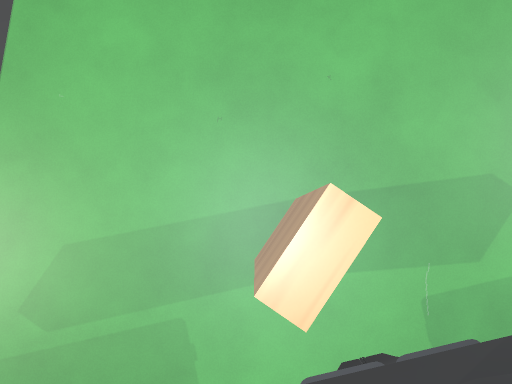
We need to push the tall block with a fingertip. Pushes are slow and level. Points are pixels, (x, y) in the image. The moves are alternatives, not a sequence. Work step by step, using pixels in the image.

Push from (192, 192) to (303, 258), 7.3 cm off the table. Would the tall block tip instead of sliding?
Center of mass: (299, 244)
The push is 7.3 cm up, and the edge of the base is 1.0 cm past the center of mass.
Tipping takes table friction over about 0.1, and most tables have more.
Answer: Yes

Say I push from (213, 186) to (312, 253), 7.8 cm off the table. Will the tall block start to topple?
Center of mass: (299, 244)
The push is 7.8 cm up, and the edge of the base is 0.9 cm past the center of mass.
Tipping takes table friction over about 0.1, and most tables have more.
Answer: Yes.
